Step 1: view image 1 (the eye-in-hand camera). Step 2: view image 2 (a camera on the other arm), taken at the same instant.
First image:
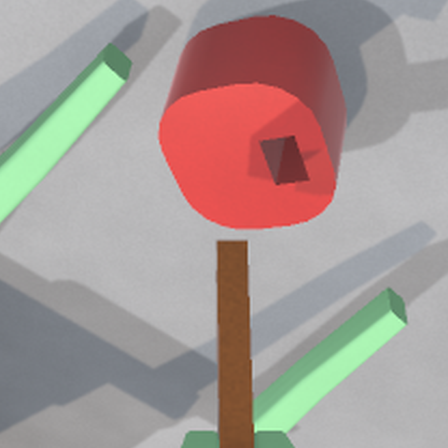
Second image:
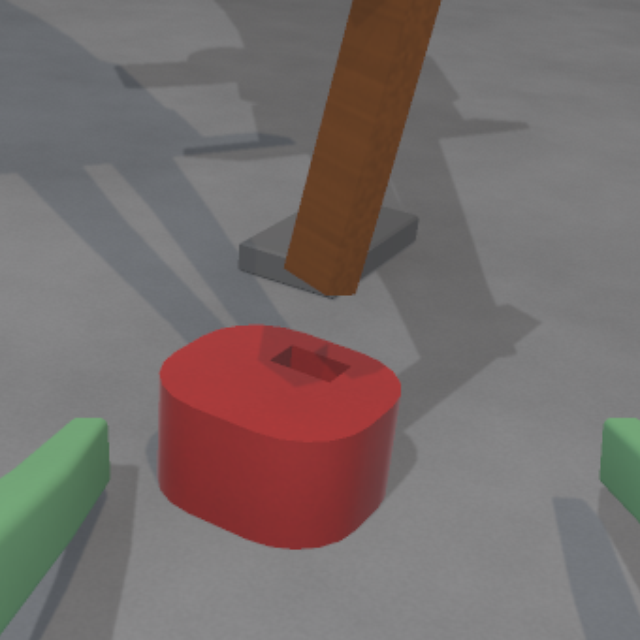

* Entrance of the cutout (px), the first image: [284, 161]
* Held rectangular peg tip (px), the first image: [231, 257]
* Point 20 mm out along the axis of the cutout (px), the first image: [268, 240]
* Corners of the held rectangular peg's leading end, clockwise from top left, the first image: [216, 239], [247, 239], [244, 273], [215, 273]
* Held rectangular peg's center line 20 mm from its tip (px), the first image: [233, 346]
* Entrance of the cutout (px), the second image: [310, 363]
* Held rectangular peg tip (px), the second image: [319, 281]
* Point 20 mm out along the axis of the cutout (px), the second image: [323, 241]
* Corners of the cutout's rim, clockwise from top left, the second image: [269, 360], [292, 345], [351, 366], [329, 382]
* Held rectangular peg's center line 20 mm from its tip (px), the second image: [358, 138]
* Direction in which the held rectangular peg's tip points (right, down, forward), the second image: [-0.25, 0.87, 0.43]
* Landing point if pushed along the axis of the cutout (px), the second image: [307, 395]
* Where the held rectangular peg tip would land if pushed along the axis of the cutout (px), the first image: [247, 186]
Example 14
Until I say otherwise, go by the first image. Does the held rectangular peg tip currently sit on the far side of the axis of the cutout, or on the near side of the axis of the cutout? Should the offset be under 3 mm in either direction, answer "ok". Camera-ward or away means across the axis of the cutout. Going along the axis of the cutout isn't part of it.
Far side
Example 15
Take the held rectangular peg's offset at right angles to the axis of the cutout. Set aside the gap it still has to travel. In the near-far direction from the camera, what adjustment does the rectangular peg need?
Move it nearer the camera.
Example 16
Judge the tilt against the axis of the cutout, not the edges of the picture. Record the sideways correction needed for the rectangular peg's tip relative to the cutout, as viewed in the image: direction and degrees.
Right, 11°
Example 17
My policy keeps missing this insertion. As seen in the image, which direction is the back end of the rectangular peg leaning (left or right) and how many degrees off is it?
Right, 11 degrees
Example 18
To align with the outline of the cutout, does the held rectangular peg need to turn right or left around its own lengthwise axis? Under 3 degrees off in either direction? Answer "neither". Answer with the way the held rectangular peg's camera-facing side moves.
Left
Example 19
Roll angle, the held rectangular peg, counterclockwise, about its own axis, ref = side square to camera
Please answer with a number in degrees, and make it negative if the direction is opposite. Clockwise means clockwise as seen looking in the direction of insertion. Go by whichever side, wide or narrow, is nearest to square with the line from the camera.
-3
